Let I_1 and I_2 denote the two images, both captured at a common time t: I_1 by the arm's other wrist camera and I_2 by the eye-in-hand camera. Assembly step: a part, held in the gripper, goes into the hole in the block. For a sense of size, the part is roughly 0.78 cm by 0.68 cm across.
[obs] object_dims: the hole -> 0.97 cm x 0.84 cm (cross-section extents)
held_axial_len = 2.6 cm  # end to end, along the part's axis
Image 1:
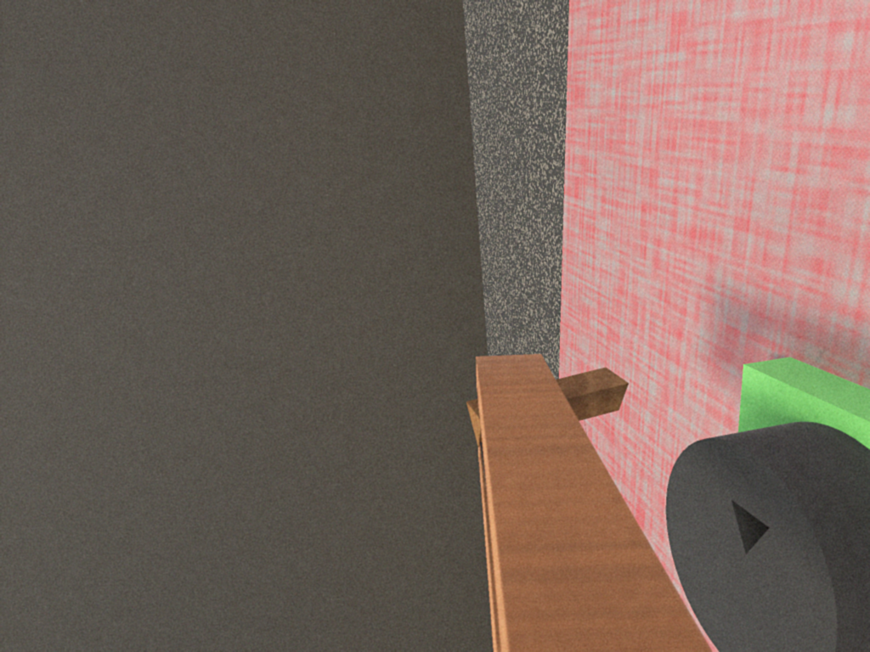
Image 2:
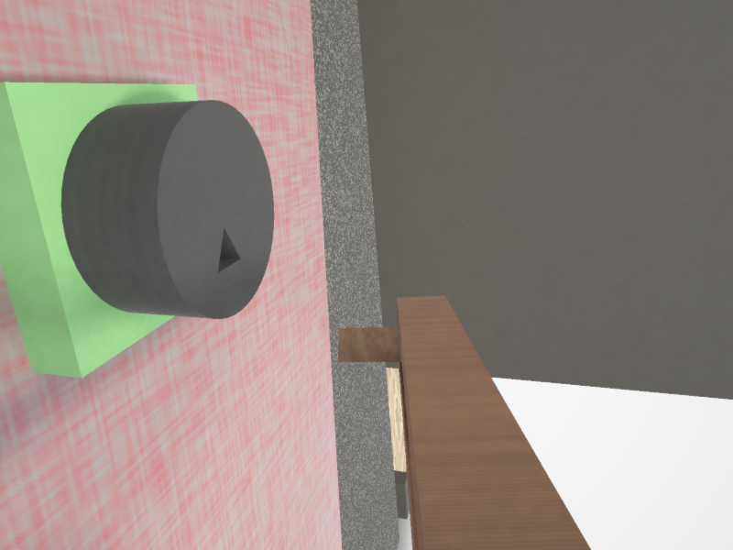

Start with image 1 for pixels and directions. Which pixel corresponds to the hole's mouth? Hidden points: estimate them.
(748, 527)
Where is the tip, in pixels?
(617, 386)
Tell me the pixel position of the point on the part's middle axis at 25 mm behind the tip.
(480, 421)
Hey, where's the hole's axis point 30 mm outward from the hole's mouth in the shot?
(592, 562)
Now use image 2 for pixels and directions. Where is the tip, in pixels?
(341, 345)
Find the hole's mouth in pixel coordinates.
(227, 253)
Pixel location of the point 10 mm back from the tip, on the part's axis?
(382, 345)
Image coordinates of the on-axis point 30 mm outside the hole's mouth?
(364, 258)
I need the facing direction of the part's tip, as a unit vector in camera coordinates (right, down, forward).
[-0.96, 0.06, 0.29]
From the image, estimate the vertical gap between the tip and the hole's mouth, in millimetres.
20.0 mm
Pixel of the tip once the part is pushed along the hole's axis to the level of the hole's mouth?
(264, 339)
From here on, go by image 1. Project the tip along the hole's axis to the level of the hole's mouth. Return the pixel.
(718, 370)
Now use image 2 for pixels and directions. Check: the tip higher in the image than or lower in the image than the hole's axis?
Lower
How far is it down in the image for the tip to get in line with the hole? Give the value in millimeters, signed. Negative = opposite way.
-19.0
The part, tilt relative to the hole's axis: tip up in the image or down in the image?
Down
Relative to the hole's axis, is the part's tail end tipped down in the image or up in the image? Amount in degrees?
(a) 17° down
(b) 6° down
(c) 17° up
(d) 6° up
d
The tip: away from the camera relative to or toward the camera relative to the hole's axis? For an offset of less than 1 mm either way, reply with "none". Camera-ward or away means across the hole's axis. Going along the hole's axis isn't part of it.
Away
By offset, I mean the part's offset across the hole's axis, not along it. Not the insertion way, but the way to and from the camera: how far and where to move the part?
20.0 mm closer to the camera
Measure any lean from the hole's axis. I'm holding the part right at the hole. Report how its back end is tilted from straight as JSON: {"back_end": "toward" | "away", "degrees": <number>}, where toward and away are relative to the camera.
{"back_end": "toward", "degrees": 2}
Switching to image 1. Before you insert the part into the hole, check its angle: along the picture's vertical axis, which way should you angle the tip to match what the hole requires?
Down
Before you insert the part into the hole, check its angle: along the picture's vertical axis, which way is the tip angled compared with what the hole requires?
Up
